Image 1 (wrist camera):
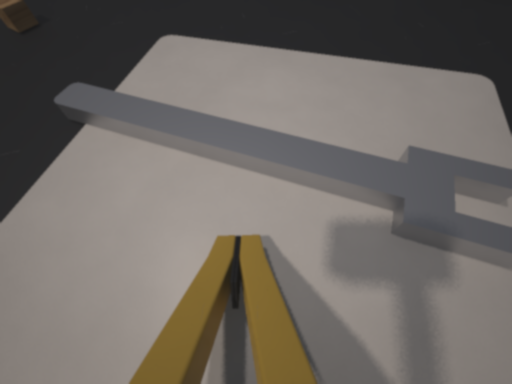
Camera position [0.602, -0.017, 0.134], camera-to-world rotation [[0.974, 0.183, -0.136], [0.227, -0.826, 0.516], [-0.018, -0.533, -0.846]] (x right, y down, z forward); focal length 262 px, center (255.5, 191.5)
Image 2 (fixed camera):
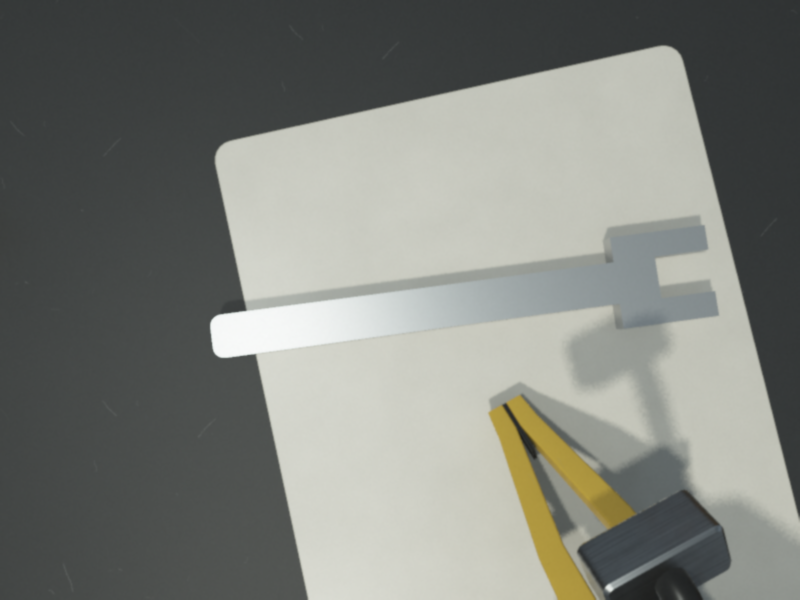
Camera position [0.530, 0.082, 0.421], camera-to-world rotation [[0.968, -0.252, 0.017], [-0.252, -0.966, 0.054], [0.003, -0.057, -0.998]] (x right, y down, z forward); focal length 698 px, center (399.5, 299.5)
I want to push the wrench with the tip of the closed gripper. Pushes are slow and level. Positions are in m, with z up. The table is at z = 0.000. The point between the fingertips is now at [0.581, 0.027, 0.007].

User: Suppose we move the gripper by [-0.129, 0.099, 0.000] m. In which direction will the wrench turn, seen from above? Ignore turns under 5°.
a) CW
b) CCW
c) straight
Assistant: a
